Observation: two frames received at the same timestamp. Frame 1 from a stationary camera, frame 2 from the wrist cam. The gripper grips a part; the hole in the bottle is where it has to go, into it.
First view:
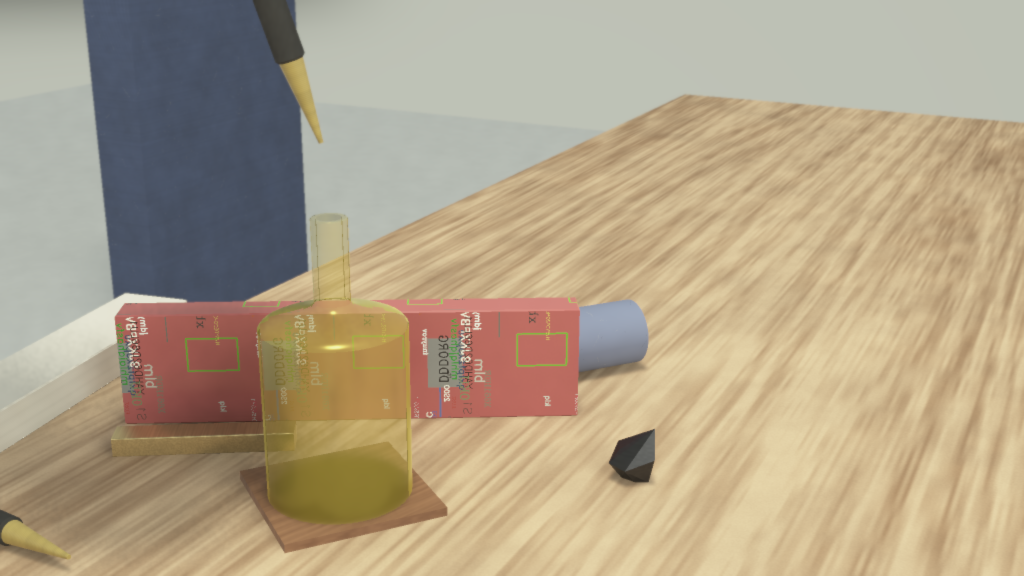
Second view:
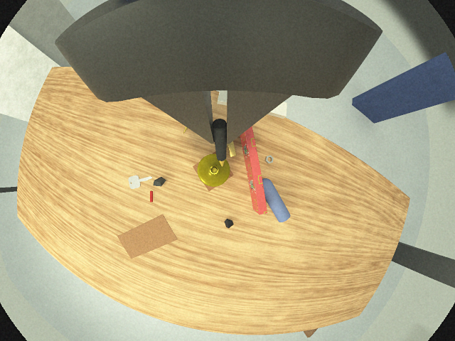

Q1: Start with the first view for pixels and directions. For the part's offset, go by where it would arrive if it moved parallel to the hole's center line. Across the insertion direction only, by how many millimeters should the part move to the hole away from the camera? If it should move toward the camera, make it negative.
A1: -10.5 mm
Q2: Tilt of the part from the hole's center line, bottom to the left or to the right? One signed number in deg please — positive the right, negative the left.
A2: 17
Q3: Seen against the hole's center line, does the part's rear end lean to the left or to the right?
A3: Left
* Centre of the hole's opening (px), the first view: (328, 217)
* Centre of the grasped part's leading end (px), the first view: (321, 142)
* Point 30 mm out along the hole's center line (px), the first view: (325, 132)
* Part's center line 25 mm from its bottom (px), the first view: (296, 75)
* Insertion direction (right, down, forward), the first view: [-0.01, 0.95, 0.32]
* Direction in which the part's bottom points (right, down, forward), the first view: [0.29, 0.89, 0.35]
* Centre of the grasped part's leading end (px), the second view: (222, 165)
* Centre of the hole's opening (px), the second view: (214, 169)
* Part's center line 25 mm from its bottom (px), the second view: (221, 158)
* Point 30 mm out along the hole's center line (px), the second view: (214, 169)
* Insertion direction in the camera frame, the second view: [-0.10, 0.02, 1.00]
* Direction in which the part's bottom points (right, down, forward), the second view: [-0.01, 0.30, 0.95]
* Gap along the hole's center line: 24.3 mm
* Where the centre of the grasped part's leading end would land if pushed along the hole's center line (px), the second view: (221, 166)
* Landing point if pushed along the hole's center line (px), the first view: (324, 209)
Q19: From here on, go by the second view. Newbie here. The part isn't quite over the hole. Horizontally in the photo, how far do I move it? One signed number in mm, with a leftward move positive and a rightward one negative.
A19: +9.7 mm
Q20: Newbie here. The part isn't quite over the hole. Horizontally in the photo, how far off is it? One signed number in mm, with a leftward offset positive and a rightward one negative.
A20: -9.7 mm
